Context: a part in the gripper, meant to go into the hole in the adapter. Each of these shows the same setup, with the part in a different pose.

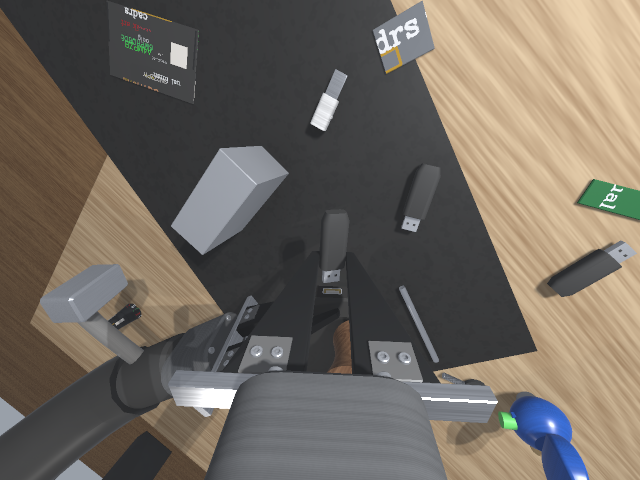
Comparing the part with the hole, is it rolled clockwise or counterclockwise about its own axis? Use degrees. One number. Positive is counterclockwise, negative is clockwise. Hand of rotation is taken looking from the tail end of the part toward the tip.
20

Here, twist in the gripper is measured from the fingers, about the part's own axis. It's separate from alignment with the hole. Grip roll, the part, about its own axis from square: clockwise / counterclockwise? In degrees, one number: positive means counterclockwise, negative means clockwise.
20

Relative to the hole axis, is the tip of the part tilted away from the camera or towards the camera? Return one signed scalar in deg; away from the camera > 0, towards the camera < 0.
0

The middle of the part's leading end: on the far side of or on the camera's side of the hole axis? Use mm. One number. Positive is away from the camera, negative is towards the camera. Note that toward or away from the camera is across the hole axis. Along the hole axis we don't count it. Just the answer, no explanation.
2.2

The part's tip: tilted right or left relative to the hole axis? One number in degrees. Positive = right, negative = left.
-2
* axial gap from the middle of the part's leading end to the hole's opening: 7.8 mm

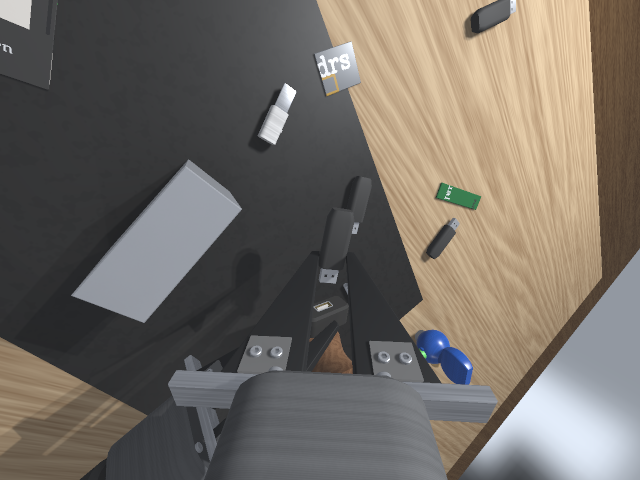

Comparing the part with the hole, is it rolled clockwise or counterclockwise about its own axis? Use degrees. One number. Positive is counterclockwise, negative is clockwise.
-26

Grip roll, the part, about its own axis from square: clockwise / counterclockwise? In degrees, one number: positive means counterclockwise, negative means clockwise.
13

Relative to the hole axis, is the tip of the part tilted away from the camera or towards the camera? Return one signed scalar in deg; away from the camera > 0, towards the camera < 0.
-4

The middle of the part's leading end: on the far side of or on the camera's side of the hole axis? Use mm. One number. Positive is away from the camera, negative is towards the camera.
4.3

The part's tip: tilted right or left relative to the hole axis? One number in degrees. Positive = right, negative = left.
-5
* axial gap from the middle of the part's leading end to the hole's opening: 18.5 mm

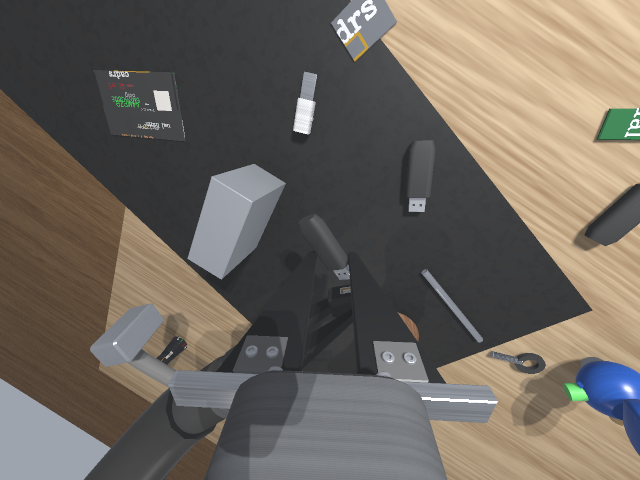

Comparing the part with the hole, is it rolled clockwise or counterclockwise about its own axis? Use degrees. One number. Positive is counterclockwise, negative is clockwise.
-30

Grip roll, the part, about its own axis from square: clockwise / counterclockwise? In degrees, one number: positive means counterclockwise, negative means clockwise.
-30

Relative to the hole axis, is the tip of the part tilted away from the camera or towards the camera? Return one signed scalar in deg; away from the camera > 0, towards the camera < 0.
-2

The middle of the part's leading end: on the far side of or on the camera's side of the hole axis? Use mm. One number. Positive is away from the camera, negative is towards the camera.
3.3

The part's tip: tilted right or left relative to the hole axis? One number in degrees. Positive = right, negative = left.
18
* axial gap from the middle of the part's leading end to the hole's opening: 8.4 mm

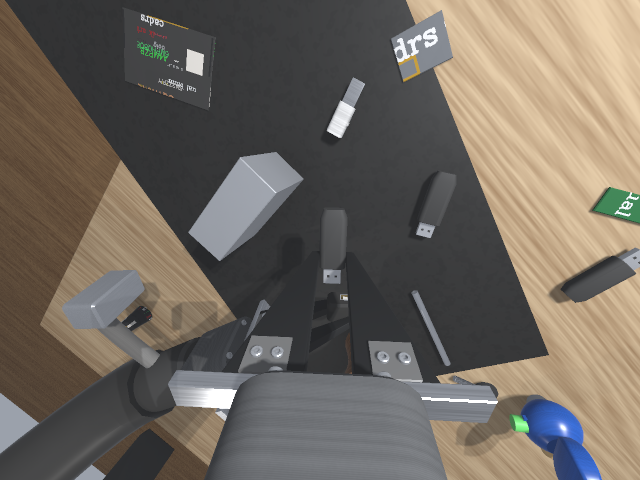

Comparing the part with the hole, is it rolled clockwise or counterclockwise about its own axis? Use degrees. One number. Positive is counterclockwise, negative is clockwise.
0

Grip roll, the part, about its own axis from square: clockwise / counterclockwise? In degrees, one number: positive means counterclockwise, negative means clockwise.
0

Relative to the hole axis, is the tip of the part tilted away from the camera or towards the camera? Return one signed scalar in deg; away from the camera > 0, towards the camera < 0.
-9

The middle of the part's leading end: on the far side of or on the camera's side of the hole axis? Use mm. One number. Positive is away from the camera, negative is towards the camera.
-1.5

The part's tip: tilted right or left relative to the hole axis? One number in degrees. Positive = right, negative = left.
0
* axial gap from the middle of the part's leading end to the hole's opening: 14.0 mm

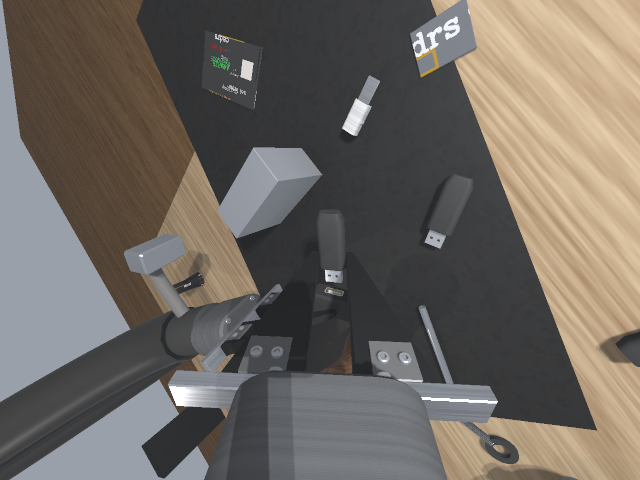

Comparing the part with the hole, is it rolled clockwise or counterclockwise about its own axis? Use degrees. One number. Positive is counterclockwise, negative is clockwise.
5

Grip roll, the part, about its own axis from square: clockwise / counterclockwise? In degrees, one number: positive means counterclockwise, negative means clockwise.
-14

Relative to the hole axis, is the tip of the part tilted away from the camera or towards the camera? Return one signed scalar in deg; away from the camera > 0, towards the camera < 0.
1

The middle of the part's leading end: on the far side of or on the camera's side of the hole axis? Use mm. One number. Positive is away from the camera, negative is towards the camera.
0.1

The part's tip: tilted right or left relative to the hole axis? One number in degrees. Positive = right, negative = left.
5
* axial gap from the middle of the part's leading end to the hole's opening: 9.8 mm

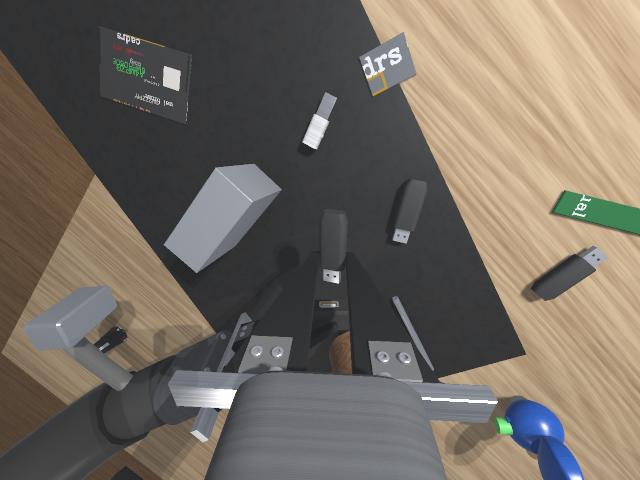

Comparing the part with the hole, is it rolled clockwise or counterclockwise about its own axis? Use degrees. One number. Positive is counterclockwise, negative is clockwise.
-19

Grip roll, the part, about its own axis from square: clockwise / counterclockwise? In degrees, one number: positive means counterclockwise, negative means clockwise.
-16

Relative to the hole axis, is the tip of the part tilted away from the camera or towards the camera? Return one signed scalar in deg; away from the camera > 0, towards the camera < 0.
3

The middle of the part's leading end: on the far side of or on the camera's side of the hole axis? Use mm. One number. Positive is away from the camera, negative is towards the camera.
3.7

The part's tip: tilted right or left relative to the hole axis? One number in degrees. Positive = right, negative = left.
0
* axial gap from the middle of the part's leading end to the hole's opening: 18.4 mm

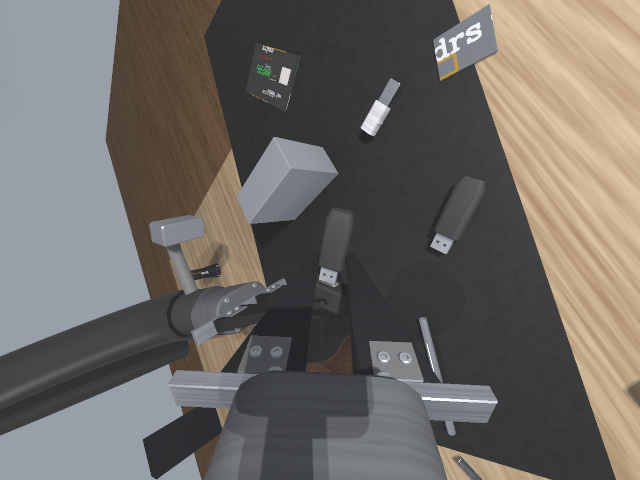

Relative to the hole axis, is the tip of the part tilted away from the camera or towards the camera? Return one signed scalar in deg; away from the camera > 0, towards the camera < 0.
2

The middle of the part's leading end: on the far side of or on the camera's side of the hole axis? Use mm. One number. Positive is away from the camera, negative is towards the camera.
-1.9

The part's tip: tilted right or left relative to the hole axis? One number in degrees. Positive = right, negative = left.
-5
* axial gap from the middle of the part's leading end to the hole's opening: 1.9 mm

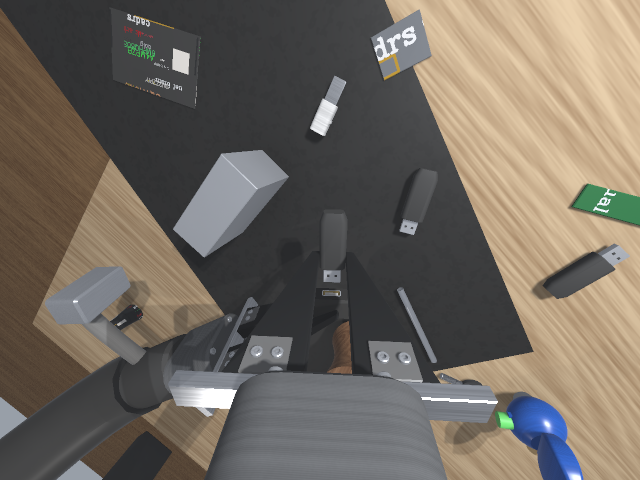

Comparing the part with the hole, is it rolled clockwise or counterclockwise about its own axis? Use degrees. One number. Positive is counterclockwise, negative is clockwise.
0

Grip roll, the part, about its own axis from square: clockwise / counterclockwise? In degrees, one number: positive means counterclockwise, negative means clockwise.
0

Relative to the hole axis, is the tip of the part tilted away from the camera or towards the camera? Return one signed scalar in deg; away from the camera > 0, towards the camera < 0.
0

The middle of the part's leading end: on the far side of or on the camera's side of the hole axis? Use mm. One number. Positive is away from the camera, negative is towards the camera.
0.0

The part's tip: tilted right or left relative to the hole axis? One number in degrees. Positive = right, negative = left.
0
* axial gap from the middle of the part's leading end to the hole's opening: 11.4 mm
